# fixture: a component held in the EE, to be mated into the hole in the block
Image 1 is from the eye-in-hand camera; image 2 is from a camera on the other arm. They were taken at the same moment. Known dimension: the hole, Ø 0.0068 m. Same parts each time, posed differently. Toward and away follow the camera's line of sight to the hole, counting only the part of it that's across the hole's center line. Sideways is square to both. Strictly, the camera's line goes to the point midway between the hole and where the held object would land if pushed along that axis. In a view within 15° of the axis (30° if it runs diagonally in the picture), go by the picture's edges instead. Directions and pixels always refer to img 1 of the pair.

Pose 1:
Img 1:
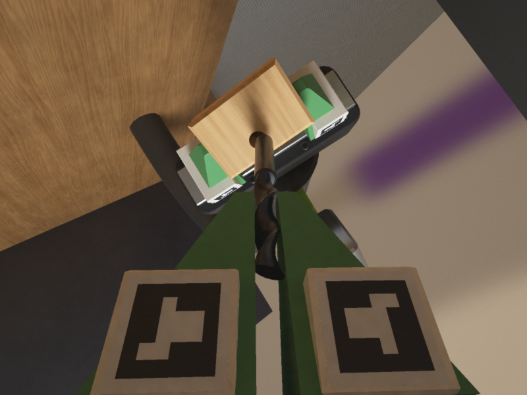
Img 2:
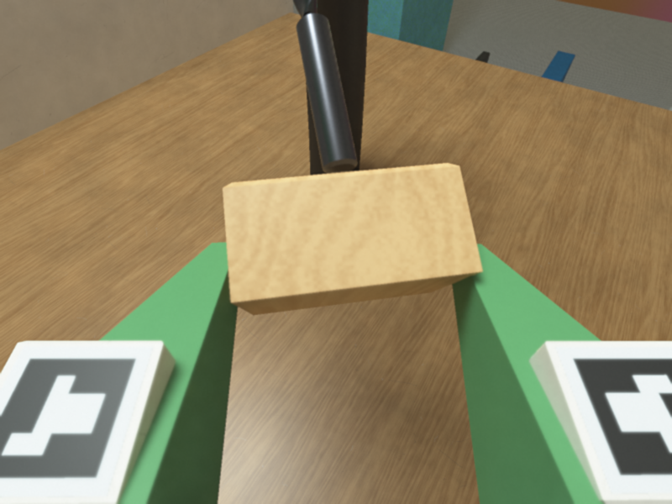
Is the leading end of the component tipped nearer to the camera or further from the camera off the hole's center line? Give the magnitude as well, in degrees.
Nearer, 4°

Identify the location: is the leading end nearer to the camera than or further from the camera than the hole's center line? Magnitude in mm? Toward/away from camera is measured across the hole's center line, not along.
Further, 0.1 mm

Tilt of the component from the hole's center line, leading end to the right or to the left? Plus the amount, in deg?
Right, 1°

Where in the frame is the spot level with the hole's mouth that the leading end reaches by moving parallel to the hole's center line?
x=263, y=140

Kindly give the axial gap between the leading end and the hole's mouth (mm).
2.6 mm

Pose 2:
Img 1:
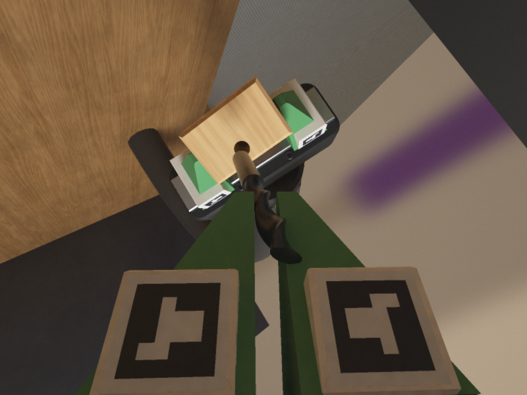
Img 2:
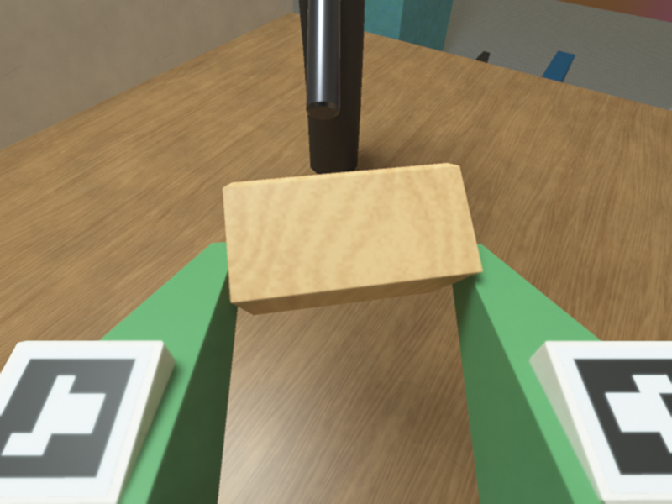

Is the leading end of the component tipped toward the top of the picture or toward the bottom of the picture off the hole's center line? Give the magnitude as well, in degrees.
Down, 1°

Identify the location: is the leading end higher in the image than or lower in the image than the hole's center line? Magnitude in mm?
0.0 mm

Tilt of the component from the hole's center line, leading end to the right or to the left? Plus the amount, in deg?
Left, 9°

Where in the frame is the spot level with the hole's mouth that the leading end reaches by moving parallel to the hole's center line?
x=242, y=148

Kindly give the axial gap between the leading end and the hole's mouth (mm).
14.9 mm

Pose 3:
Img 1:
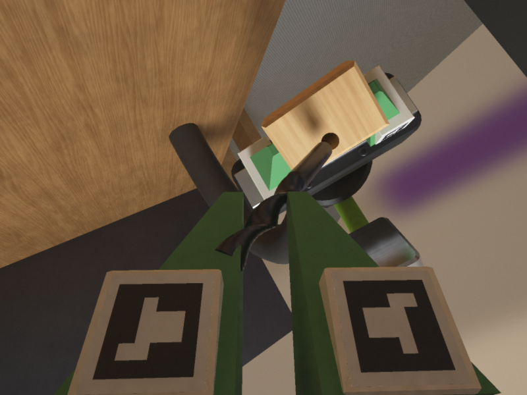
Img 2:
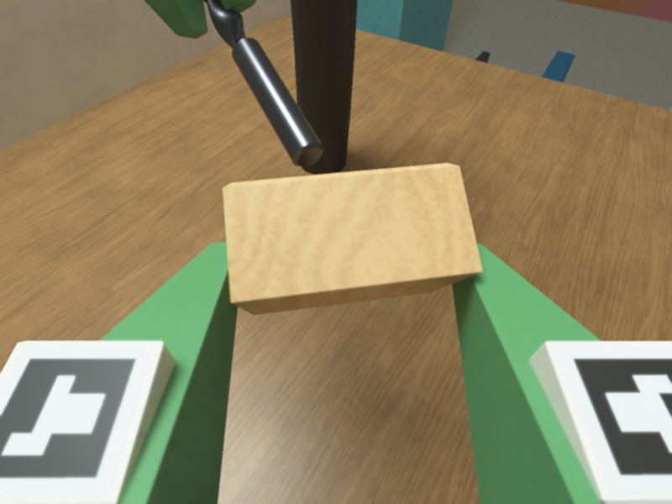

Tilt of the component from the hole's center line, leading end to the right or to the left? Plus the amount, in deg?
Right, 20°

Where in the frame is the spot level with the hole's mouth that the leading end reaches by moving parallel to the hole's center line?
x=321, y=145

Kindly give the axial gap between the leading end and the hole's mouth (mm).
6.3 mm

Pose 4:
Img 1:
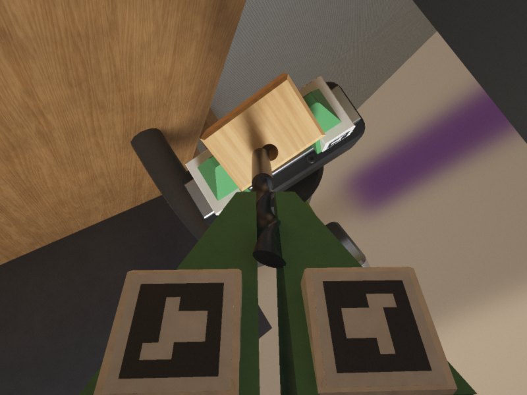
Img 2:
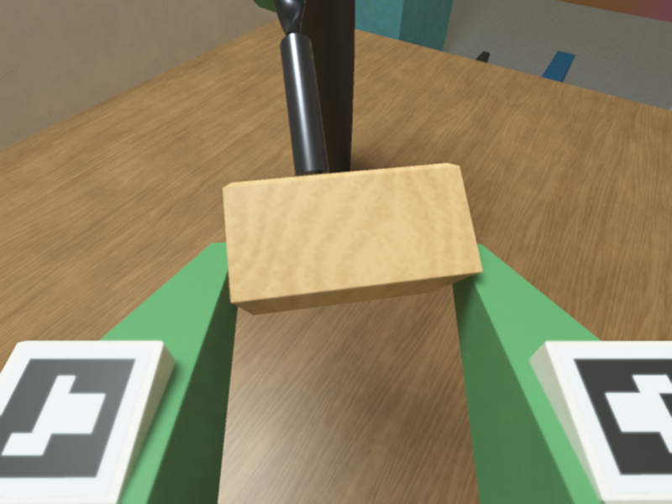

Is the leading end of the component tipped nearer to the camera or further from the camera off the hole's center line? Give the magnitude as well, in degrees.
0°

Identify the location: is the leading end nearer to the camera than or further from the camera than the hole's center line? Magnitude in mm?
Further, 0.2 mm

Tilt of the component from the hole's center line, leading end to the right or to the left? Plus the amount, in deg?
0°

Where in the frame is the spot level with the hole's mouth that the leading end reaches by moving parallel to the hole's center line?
x=260, y=154

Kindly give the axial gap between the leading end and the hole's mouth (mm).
2.1 mm

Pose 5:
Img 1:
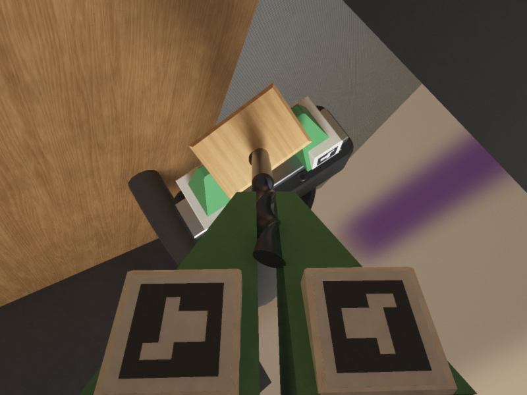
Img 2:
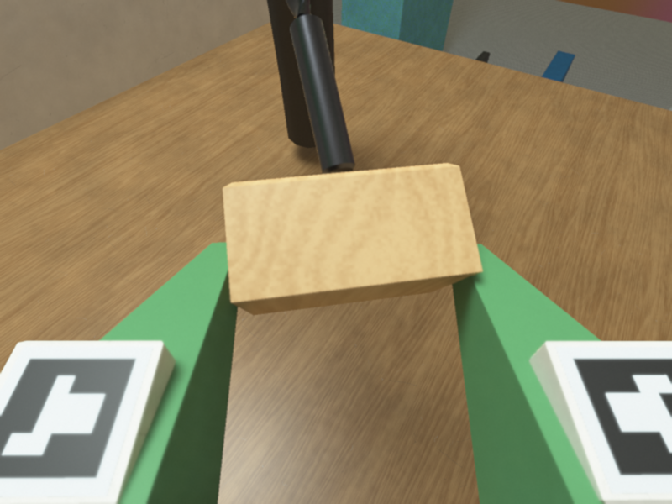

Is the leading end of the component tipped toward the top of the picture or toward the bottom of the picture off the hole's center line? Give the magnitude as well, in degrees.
Up, 9°

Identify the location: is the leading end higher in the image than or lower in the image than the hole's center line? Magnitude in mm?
Higher, 1.5 mm

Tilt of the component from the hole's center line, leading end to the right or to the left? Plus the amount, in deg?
Right, 1°

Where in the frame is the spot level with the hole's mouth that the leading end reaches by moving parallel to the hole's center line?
x=260, y=155

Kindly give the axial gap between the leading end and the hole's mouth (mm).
2.9 mm

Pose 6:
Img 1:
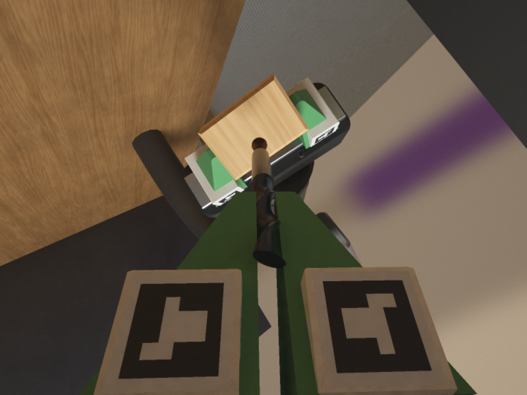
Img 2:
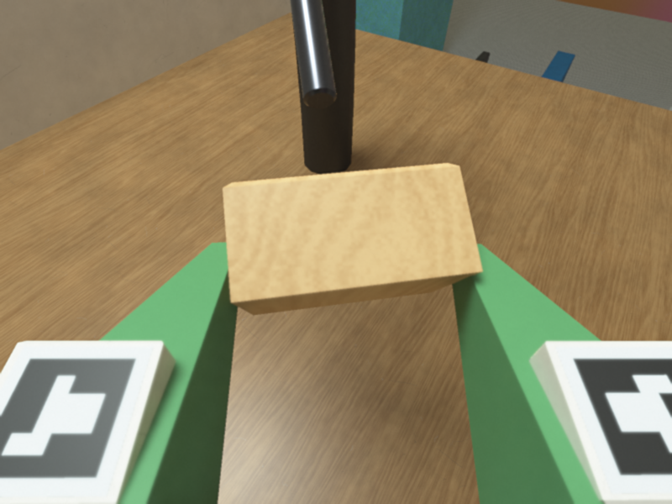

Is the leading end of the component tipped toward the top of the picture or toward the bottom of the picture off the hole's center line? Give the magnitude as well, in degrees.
0°

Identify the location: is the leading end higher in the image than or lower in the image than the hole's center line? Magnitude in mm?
0.0 mm

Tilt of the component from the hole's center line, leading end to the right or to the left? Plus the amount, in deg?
0°

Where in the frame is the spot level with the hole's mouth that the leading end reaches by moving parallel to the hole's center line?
x=259, y=145

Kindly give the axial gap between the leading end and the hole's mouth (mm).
17.6 mm
